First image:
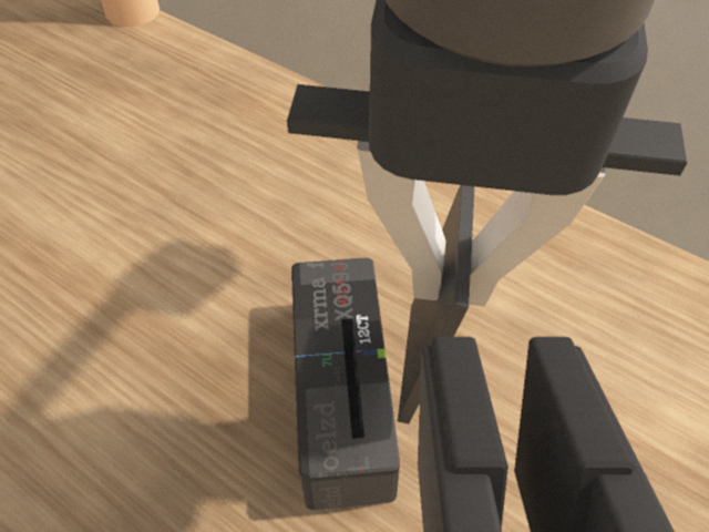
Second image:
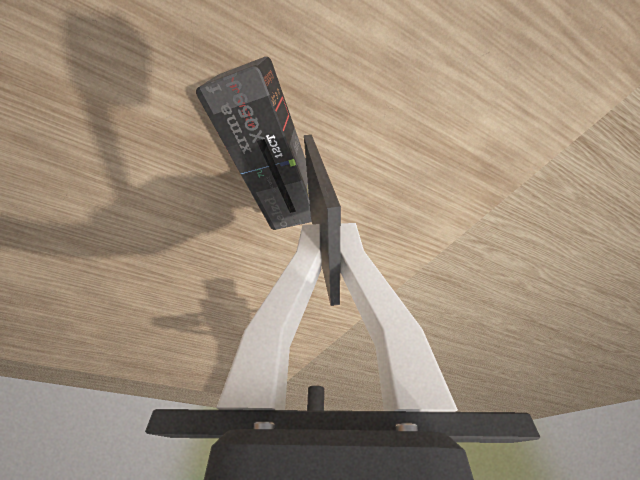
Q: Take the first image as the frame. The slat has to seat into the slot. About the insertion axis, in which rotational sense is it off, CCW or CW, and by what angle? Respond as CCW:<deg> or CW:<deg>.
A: CW:14

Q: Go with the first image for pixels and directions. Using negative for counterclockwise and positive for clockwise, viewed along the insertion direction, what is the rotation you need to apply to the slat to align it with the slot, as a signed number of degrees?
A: -14°

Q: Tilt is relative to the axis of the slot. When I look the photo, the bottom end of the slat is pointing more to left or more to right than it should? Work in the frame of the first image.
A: left

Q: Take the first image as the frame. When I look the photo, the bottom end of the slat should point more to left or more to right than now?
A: right

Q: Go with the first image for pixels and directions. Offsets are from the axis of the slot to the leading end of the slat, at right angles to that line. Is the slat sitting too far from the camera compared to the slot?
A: Yes

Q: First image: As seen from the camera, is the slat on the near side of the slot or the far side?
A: far

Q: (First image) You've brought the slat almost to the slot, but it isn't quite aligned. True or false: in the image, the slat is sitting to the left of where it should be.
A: False

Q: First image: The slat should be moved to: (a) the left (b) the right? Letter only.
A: a

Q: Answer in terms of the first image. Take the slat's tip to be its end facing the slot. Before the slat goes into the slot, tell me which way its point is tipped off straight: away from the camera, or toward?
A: Toward

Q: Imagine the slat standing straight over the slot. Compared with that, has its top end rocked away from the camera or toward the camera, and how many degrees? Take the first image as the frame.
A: Away from the camera, 2 degrees.
